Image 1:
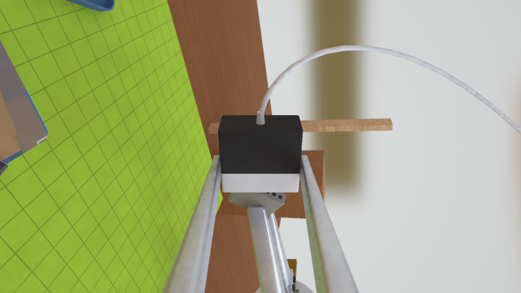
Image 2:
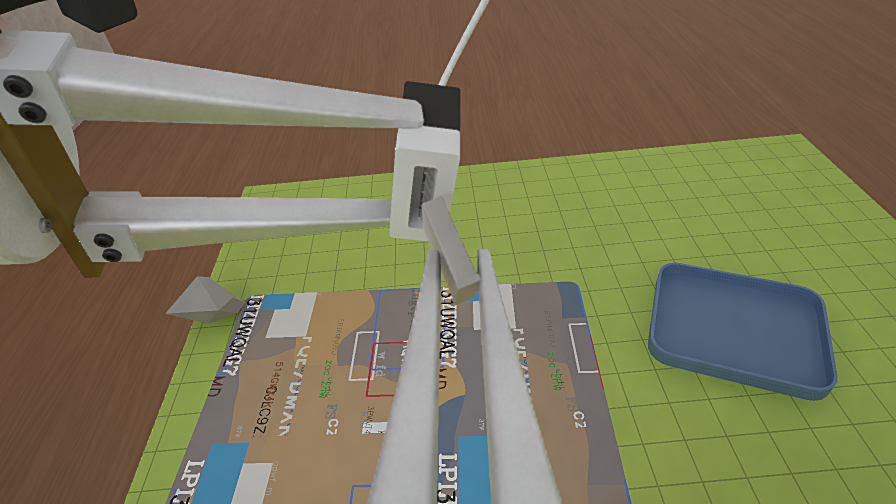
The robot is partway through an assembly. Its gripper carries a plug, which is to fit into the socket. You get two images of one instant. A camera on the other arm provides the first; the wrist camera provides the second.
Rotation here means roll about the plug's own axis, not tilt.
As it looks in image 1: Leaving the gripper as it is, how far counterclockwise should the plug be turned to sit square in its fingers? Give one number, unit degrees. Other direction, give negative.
-3
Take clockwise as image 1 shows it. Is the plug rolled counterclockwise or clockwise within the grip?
Counterclockwise
